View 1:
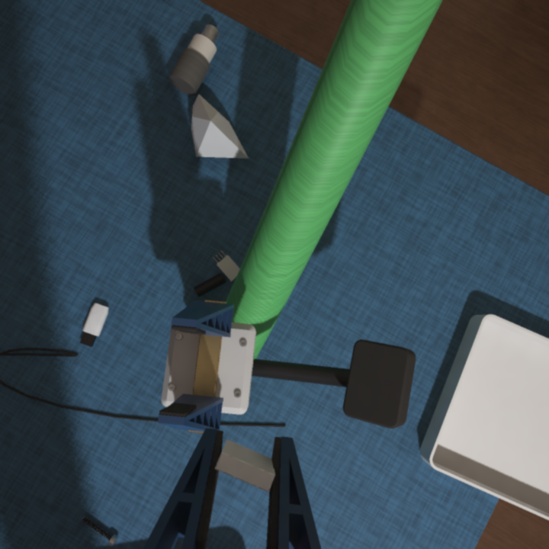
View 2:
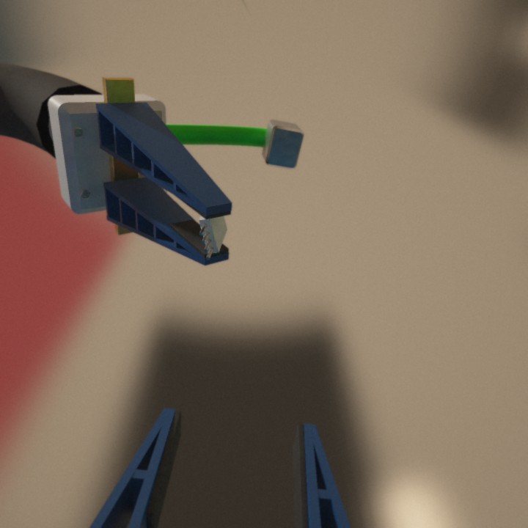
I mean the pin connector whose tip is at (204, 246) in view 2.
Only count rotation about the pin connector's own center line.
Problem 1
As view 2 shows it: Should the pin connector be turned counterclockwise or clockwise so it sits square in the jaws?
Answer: clockwise
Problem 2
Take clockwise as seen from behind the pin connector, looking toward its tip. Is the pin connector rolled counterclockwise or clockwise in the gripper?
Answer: clockwise
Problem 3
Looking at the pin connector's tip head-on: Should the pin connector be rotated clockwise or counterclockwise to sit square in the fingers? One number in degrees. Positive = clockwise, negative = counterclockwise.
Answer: 16
